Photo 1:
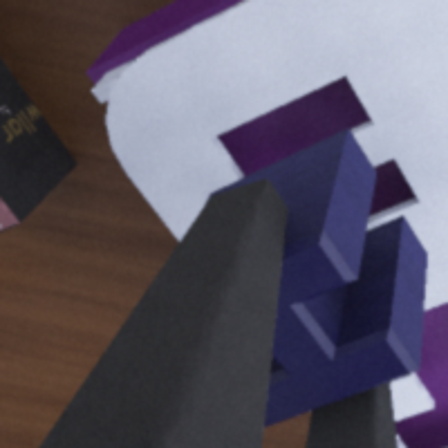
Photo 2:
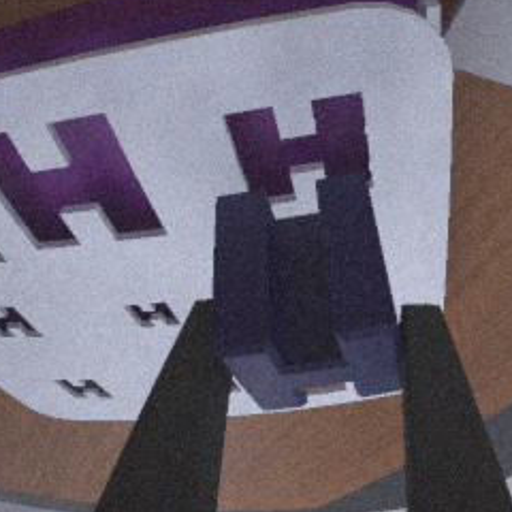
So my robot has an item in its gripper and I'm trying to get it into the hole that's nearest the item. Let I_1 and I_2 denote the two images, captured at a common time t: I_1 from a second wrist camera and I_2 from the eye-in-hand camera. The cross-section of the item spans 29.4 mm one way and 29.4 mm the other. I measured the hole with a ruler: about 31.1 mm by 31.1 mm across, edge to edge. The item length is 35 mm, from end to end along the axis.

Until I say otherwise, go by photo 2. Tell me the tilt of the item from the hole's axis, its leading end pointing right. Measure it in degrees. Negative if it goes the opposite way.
0

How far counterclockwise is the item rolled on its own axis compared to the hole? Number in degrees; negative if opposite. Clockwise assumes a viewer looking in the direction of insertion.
1

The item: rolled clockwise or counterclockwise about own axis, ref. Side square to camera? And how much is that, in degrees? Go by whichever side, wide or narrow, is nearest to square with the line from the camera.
counterclockwise, 7 deg

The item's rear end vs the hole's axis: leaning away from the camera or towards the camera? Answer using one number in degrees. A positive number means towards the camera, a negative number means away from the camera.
0

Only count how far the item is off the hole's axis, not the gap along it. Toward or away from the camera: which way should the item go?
Toward the camera

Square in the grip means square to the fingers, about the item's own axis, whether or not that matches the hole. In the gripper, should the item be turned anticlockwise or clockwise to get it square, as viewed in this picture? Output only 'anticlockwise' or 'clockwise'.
clockwise

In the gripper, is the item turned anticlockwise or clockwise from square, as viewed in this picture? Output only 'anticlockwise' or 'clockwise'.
anticlockwise
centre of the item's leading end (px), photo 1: (321, 220)
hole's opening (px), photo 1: (317, 170)
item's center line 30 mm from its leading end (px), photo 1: (295, 321)
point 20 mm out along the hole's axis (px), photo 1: (301, 223)
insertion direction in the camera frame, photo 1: [0.03, -0.56, 0.83]
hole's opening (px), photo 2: (302, 154)
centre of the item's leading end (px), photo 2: (303, 226)
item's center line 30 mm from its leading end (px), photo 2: (317, 353)
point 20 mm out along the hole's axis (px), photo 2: (309, 220)
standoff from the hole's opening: 18.7 mm
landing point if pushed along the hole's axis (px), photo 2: (297, 165)
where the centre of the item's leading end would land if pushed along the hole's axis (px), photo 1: (334, 172)
